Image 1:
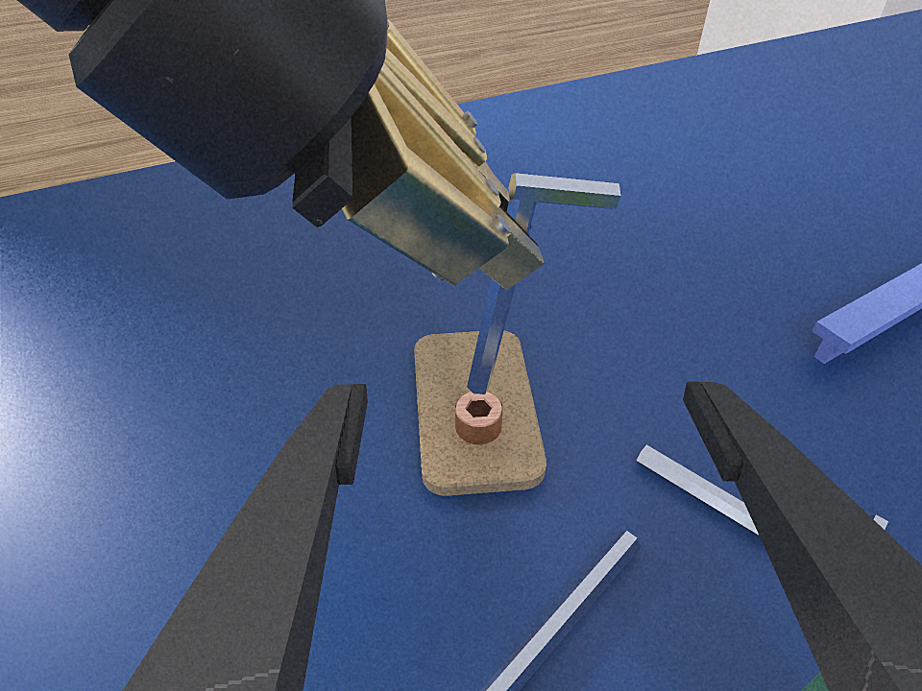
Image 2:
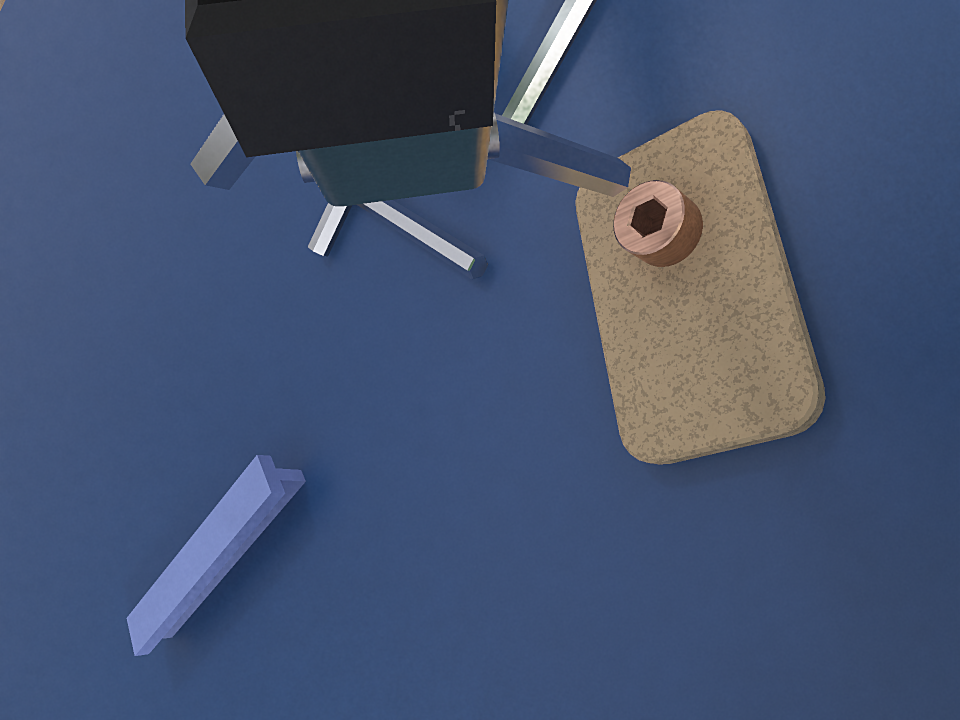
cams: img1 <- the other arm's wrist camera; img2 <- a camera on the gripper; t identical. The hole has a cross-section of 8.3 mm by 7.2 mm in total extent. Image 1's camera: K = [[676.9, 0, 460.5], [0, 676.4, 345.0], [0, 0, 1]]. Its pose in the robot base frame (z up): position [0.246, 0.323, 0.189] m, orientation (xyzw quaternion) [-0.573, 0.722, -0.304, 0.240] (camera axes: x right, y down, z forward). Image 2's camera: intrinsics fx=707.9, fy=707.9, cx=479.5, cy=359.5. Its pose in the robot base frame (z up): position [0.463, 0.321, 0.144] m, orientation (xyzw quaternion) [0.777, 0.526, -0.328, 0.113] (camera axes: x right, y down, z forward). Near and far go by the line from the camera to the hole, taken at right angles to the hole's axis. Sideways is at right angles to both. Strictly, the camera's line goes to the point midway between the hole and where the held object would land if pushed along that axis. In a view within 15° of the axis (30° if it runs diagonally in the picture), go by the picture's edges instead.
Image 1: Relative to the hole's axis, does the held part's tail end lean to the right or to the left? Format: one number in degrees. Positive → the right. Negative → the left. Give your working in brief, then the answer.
Tip at (477, 388)
50 mm back along its center line: (510, 252)
If it were straight, that would be at (481, 262)
The difference has a component of 29.5 px to the right
At about 3.72 px/mm, that's 29.5 / 3.72 = 7.9 mm
Its tail end leans asin(7.9 / 50) = 9° that way, so its tip points to the left
Answer: +9

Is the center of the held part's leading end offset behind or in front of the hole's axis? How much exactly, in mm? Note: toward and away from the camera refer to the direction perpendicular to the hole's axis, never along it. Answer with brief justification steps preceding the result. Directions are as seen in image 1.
Image 1: tip at (477, 388), hole at (479, 407)
Image 2: tip at (617, 178), hole at (646, 216)
Let g be the gap along the axis, d the offset away from image 1's camera, and s the offset to the right in image 1
s ≈ -0.6 mm
In image 1 it looks 6.1 mm out along the axis: 0.65 g + 0.76 d = 6.1
In image 2 it looks 9.0 mm out along the axis: 0.55 g - 0.62 d + 0.56 s = 9.0
Solving: g = 13.2 mm, d = -3.3 mm
Answer: in front, 3.3 mm

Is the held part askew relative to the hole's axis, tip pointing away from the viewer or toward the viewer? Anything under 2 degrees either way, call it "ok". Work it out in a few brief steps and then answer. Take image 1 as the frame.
If it were straight, the held part would be seen about 42° from end-on
It's seen about 49° from end-on
Its tail end leans 49 - 42 = 7° away from the viewer, so its tip points toward the viewer
Answer: toward

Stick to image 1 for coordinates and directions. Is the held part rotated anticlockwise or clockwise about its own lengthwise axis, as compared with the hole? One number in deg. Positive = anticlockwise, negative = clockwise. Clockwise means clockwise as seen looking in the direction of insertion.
+2
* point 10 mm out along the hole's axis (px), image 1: (479, 387)
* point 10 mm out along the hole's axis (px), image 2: (623, 200)
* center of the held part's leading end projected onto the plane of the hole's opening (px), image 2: (648, 201)
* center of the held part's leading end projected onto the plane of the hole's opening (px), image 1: (477, 414)
